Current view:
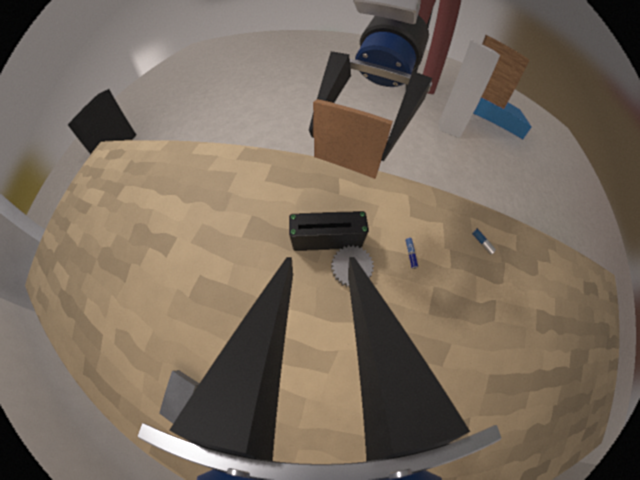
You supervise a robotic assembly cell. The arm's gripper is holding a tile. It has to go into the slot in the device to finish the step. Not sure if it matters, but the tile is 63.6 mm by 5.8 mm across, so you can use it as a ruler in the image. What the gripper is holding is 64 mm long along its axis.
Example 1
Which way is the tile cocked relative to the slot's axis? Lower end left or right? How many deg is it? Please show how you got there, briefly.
Lower end at [345, 165]
50 mm back along its center line: [350, 123]
If it were straight, that would be at [350, 123]
The difference has a component of 0.0 px right
At about 1.25 px/mm, that's 0.0 / 1.25 = 0.0 mm
Its top leans asin(0.0 / 50) = 0° that way
Answer: 0°
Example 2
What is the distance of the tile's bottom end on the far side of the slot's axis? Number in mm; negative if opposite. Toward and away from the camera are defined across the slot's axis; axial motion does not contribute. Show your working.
Lower end at [345, 165], slot at [324, 225]
Gap along the axis ≈ 78.1 mm
Pushed straight in, it lands at [338, 209]
Its miss has a component of 17.6 px to the far side
Scale that way ≈ 0.7 px/mm
Offset = 17.6 / 0.7 = 25.1 mm
Answer: +25.1
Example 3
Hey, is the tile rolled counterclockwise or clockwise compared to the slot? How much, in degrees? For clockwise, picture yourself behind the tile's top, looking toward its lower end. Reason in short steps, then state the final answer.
Across its lower end, its midline runs from [315, 155] to [376, 177]
Matched to the slot, that would run from [311, 166] to [376, 165]
So it's rolled about 29° clockwise
Answer: 29° clockwise
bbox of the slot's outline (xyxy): [298, 222, 351, 229]
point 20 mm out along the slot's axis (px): [325, 217]
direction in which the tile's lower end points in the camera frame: [0.00, 0.43, 0.90]
